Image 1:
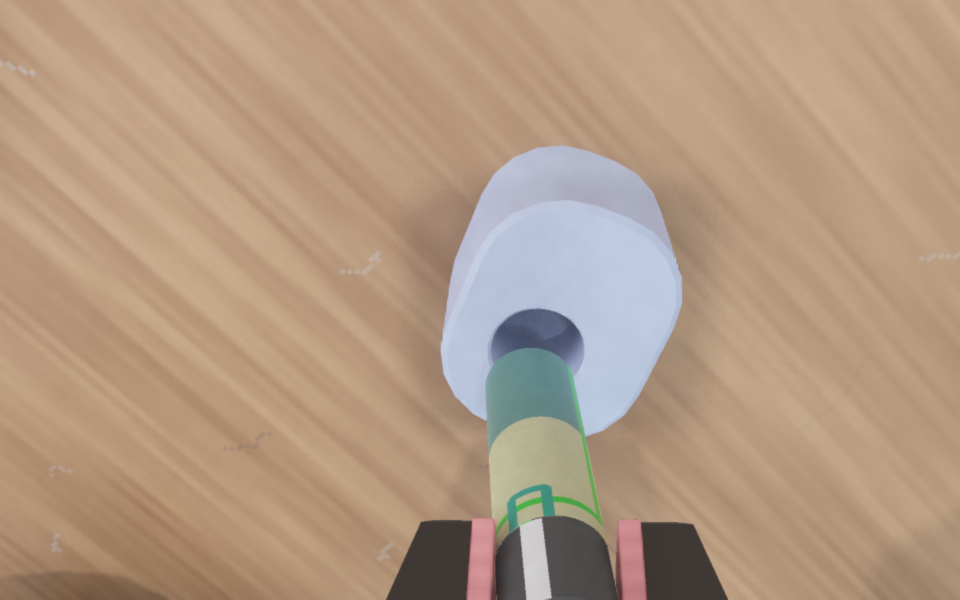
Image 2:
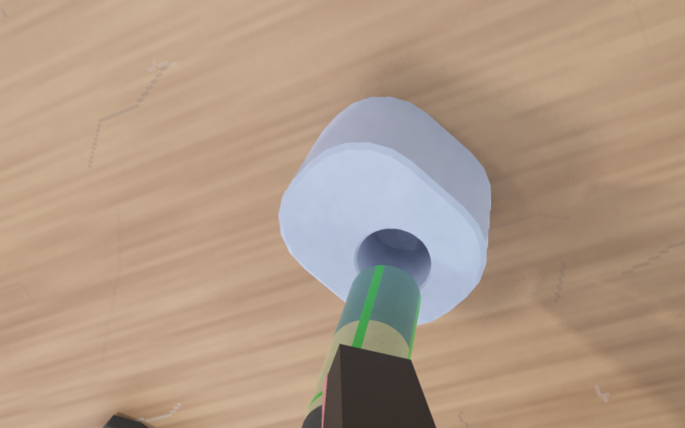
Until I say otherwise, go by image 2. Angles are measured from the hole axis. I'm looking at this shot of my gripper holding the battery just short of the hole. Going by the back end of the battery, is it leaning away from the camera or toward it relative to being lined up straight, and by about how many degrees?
Toward the camera, 3.3°

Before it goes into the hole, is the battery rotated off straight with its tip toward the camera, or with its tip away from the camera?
It's rotated with its tip away from the camera.

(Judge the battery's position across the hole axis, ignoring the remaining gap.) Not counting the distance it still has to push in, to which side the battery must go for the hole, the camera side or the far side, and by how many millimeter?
To the camera side, 1.1 mm.

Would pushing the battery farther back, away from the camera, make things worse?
Yes

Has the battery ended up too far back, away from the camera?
Yes
